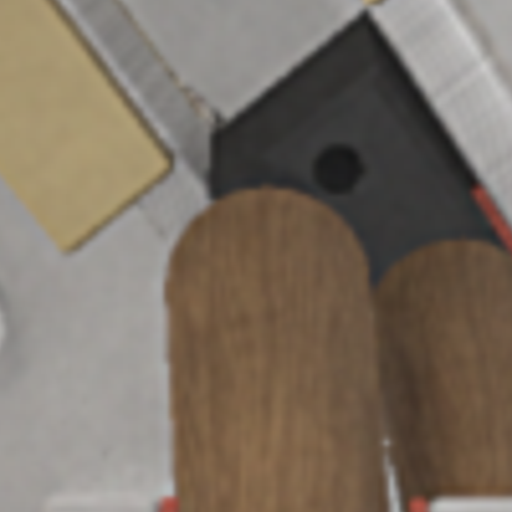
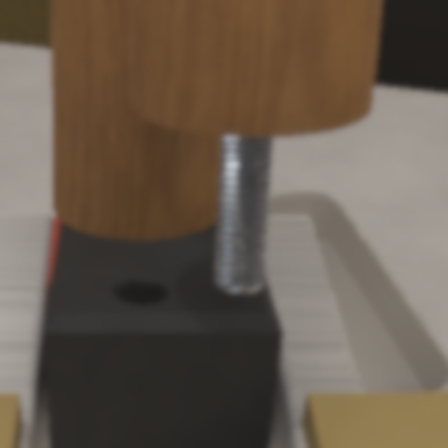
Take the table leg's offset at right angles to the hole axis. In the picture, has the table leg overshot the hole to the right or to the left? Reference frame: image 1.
It has overshot to the left.

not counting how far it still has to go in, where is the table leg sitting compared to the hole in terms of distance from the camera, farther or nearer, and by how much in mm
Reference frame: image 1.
farther, 5.4 mm
